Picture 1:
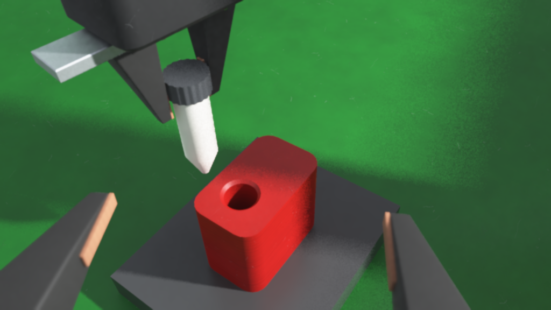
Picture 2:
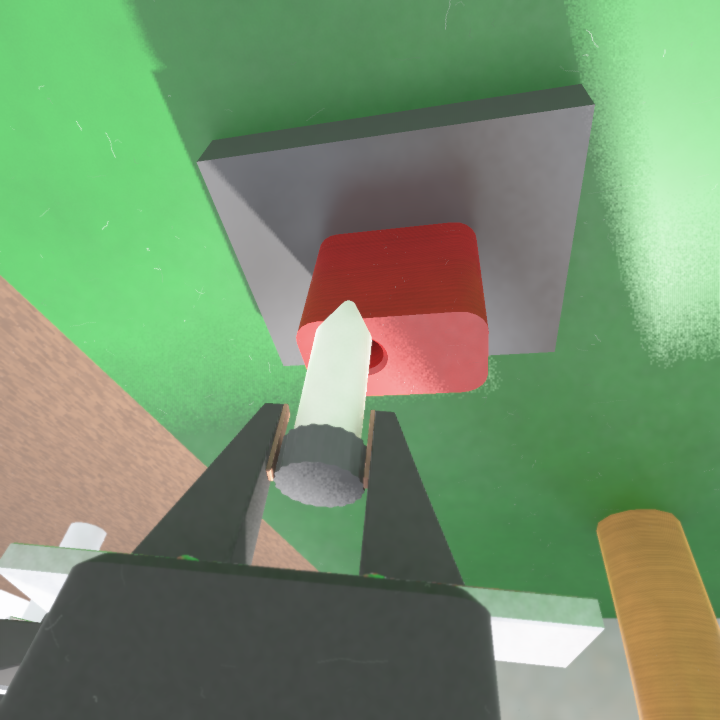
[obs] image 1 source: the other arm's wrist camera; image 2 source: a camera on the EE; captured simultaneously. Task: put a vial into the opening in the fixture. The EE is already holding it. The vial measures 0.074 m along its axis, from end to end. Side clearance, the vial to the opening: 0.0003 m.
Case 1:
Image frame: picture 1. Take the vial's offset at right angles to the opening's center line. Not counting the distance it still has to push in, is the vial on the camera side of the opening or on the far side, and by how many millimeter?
On the far side, 23 mm.

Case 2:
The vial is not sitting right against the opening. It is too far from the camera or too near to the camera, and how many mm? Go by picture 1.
Too far from the camera, by 23 mm.
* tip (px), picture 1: (205, 170)
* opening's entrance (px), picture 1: (240, 194)
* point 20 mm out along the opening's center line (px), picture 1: (237, 171)
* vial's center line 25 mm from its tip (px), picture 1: (199, 142)
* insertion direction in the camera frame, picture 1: [0.03, 0.70, 0.72]
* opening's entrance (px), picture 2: (358, 356)
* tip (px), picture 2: (349, 305)
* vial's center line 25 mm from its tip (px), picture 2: (341, 353)
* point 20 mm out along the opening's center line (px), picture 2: (354, 393)
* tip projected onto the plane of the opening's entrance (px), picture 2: (349, 303)
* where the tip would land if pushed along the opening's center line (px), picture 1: (205, 172)

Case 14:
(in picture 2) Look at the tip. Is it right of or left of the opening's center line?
left

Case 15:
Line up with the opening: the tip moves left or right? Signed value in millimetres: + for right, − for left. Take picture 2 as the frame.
7
